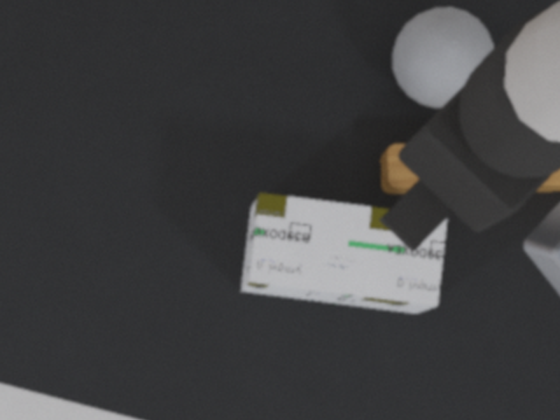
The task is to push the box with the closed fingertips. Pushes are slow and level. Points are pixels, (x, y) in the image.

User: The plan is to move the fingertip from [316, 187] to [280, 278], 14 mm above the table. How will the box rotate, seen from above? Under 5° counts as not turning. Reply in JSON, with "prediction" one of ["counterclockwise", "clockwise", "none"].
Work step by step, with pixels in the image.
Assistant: In the image, it goes mostly down.
The center of mass is at [340, 255]. Projected to the push's height, it's at [336, 258].
The push's line passes left of the center of mass.
Pushing down, left of the center of mass, turns it counterclockwise.
Answer: {"prediction": "counterclockwise"}
